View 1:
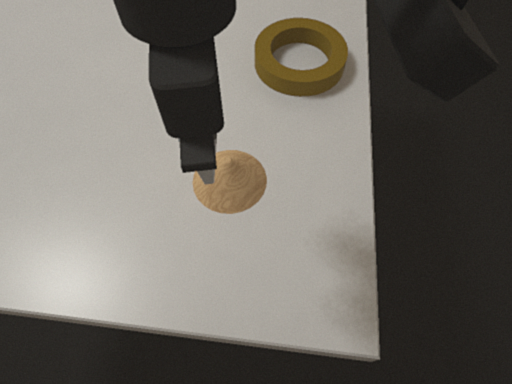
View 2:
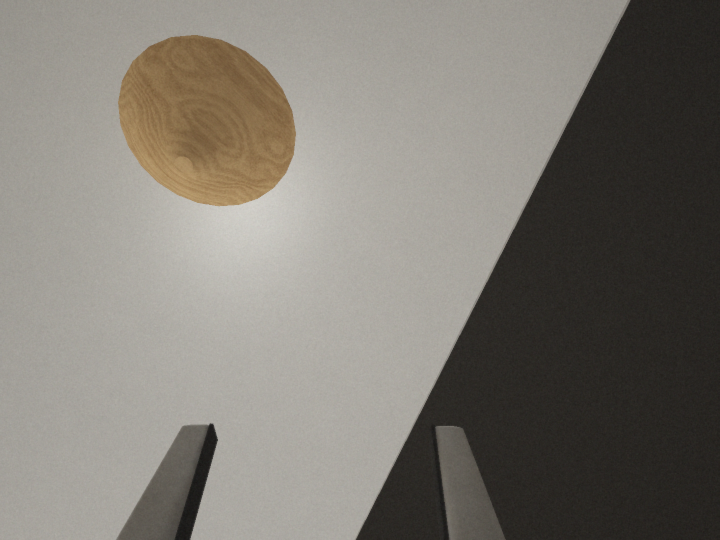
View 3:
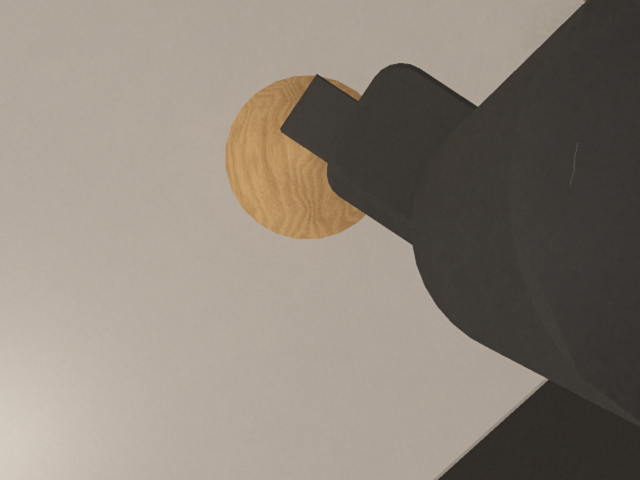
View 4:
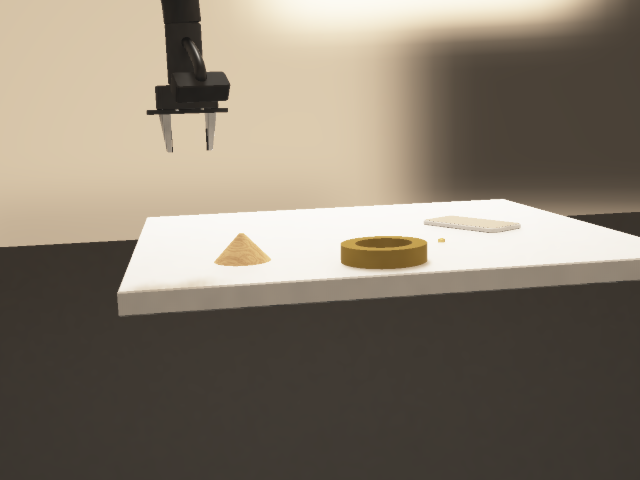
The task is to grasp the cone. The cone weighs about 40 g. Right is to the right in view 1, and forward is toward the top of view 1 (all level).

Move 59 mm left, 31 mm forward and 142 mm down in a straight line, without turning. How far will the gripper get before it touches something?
All the way
